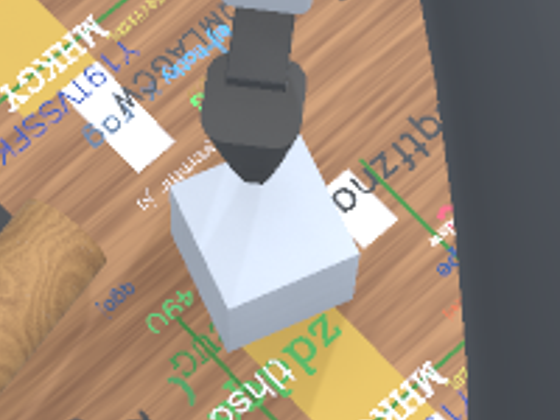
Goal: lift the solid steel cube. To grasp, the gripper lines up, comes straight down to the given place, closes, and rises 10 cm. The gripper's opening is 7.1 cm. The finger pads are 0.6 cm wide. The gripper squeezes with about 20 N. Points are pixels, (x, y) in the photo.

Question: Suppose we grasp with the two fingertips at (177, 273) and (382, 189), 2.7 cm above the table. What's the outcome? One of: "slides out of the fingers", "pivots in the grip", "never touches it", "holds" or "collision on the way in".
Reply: holds
